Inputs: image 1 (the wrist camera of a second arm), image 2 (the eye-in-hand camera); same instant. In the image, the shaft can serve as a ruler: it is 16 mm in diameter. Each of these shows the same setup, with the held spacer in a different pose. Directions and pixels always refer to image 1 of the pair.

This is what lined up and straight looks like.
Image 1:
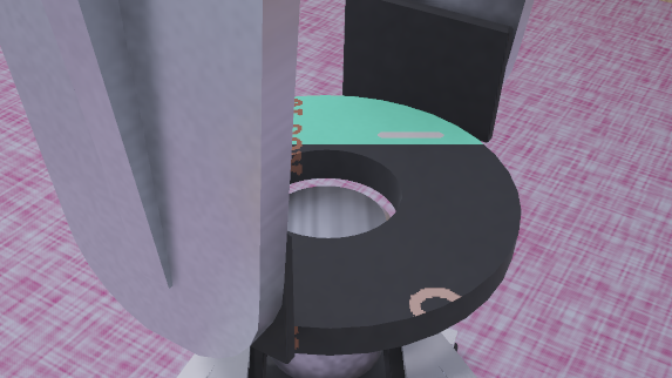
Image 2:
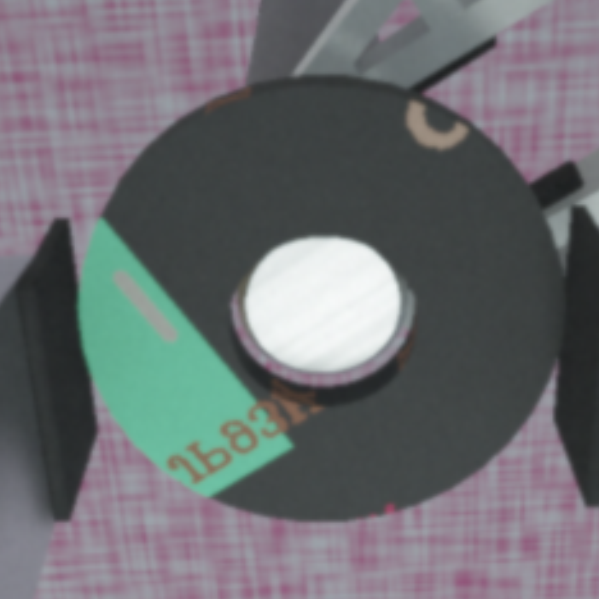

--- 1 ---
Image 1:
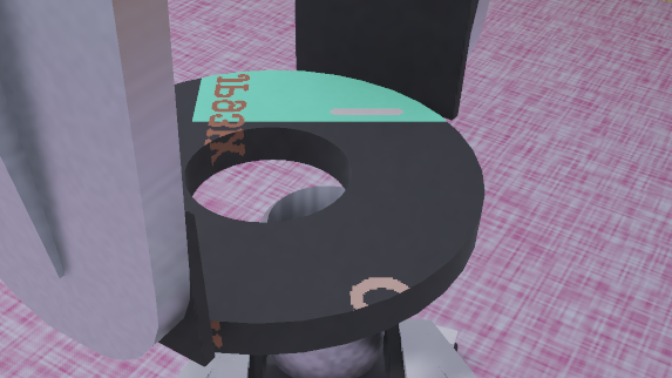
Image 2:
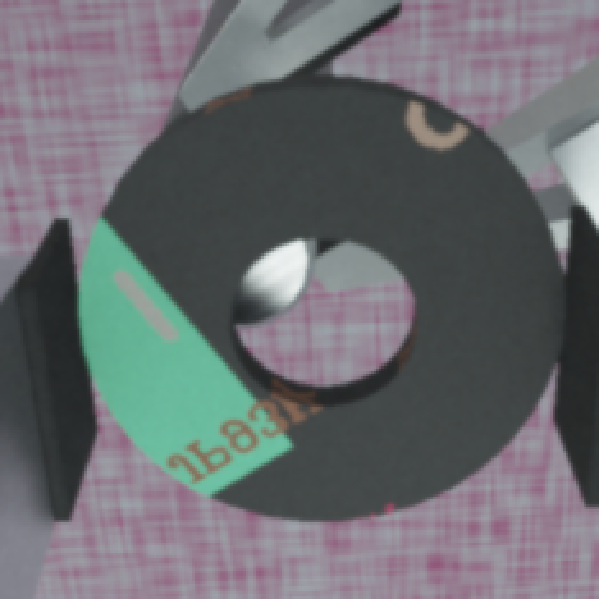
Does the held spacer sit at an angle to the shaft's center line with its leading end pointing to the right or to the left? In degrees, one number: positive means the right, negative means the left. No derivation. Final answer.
0
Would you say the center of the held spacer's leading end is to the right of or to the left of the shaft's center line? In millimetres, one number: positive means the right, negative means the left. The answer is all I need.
-6
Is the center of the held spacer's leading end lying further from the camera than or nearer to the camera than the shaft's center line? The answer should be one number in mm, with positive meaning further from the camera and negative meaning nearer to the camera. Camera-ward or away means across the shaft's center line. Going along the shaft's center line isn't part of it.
-6
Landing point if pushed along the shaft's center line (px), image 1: [272, 255]

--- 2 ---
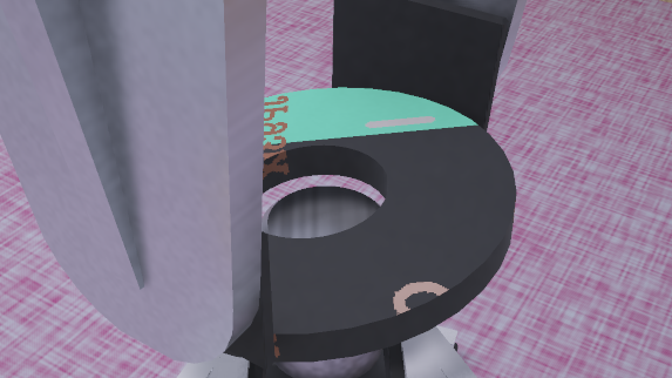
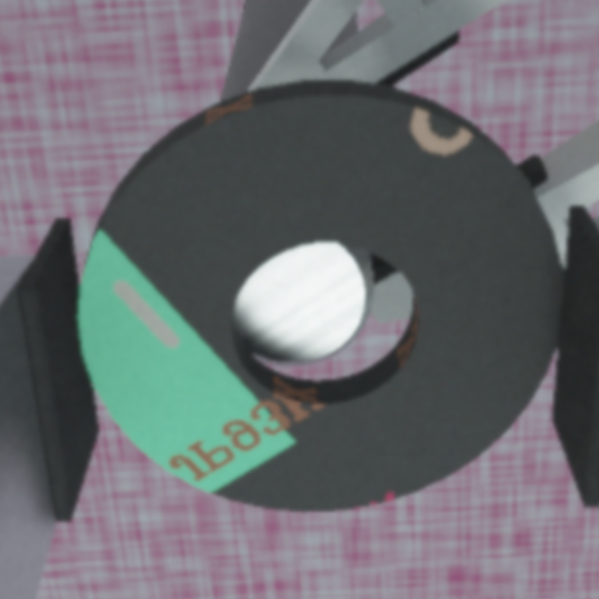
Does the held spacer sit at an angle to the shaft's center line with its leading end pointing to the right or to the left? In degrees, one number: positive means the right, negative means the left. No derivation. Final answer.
+6
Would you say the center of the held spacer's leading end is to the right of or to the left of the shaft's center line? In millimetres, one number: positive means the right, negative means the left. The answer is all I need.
-1
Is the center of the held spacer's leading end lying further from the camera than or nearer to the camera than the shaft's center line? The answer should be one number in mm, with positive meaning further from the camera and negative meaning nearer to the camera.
-3
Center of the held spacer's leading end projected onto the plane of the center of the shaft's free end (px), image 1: [315, 235]

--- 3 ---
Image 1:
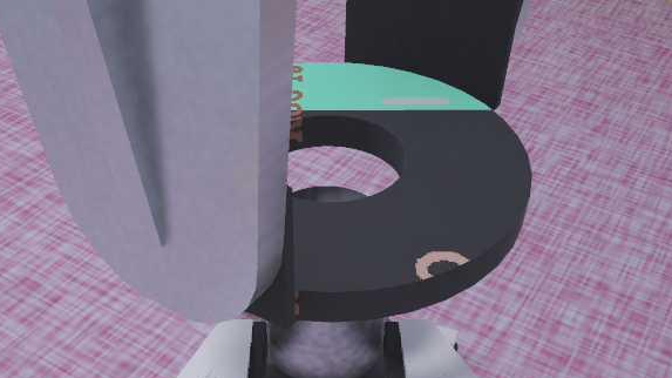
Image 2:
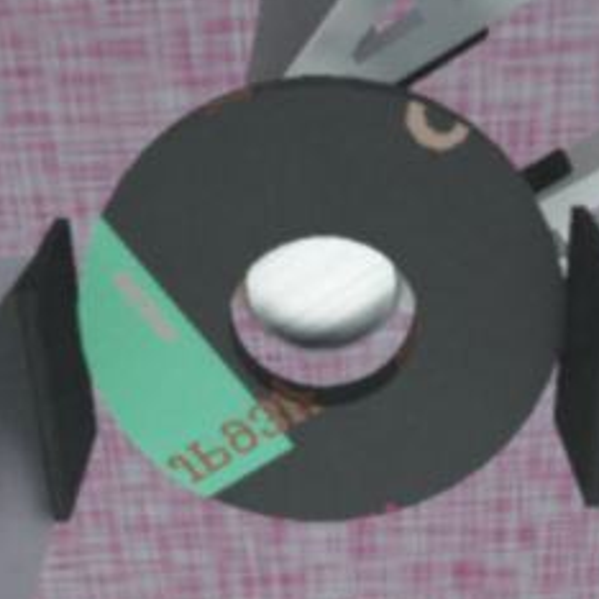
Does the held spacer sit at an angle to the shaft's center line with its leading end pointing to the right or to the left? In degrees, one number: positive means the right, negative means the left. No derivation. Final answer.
0
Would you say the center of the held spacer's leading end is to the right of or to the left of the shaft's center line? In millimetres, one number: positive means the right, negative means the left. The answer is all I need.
0
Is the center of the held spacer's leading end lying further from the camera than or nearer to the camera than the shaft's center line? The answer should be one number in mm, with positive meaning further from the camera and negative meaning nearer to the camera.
0
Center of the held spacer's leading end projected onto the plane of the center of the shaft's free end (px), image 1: [327, 221]
